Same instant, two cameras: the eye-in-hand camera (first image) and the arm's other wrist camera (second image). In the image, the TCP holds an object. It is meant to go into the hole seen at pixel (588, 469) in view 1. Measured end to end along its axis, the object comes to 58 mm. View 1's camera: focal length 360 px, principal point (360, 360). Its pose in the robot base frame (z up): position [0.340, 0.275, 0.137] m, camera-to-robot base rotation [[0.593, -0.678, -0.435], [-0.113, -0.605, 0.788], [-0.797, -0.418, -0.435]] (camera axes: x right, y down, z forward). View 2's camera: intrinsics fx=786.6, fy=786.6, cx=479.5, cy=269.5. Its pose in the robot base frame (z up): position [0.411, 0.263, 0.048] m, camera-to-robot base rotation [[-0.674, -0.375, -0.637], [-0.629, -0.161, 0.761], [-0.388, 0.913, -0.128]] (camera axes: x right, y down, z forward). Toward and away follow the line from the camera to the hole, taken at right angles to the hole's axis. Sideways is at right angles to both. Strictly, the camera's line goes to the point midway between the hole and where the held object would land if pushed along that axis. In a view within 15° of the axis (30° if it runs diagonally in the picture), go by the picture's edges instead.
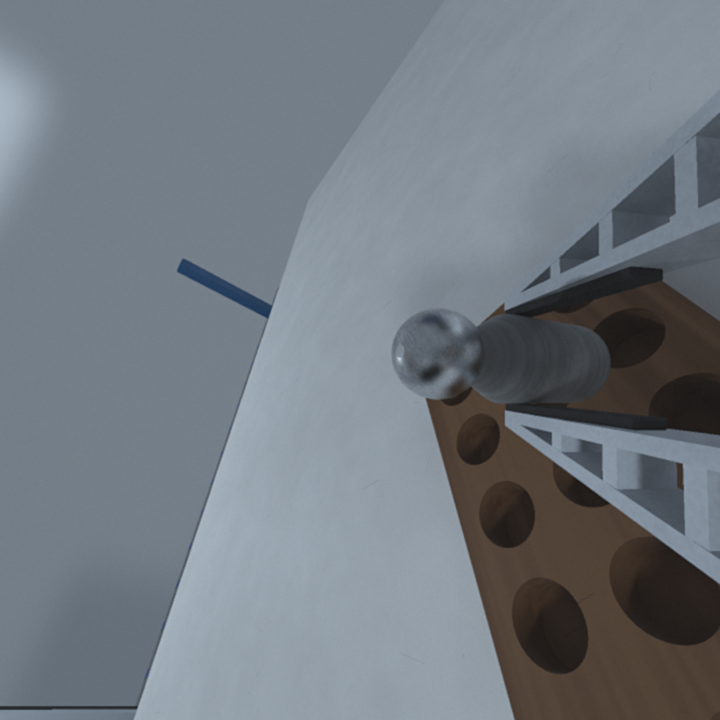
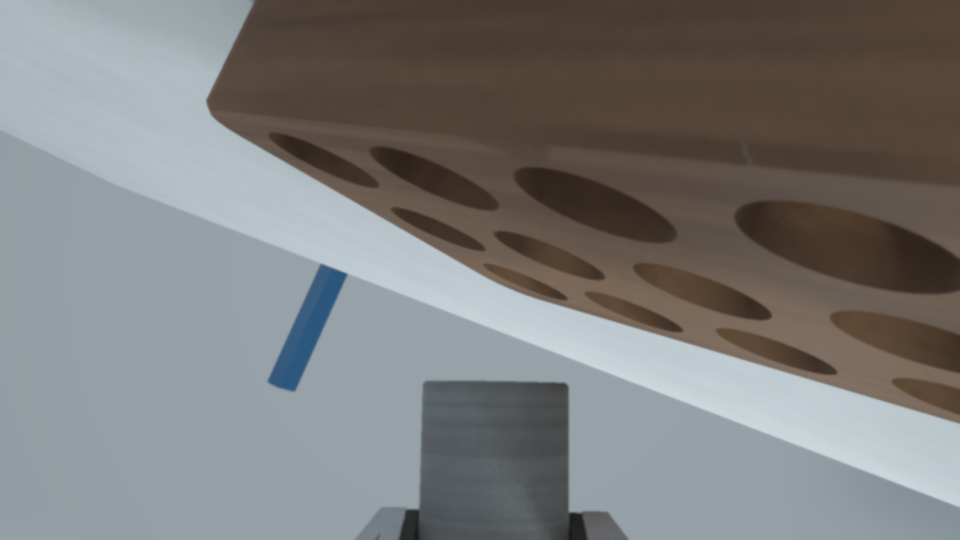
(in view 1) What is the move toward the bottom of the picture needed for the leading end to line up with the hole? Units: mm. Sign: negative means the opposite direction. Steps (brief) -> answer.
Leading end at (569, 363), hole at (588, 469)
Gap along the axis ≈ 24.3 mm
Pushed straight in, it lands at (612, 396)
Its miss has a component of 74.8 px toward the top of the picture
Scale that way ≈ 3.41 px/mm
Offset = 74.8 / 3.41 = 21.9 mm
Final answer: +21.9
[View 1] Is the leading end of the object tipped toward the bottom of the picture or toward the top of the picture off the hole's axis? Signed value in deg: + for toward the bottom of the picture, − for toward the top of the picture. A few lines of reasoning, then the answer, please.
Leading end at (569, 363)
50 mm back along its center line: (429, 353)
If it were straight, that would be at (443, 268)
The difference has a component of 79.6 px toward the bottom of the picture
At about 4.85 px/mm, that's 79.6 / 4.85 = 16.4 mm
Its tail end leans asin(16.4 / 50) = 19° that way, so its leading end points toward the top of the picture
Final answer: -19
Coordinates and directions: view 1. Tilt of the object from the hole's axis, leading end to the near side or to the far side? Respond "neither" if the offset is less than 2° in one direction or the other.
far side
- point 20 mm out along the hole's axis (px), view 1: (550, 448)
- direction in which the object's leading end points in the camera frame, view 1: [0.87, 0.05, 0.50]
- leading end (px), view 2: (495, 381)
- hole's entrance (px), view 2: (700, 292)
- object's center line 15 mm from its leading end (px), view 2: (494, 487)
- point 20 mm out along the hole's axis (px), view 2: (652, 416)
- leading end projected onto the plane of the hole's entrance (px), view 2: (558, 230)
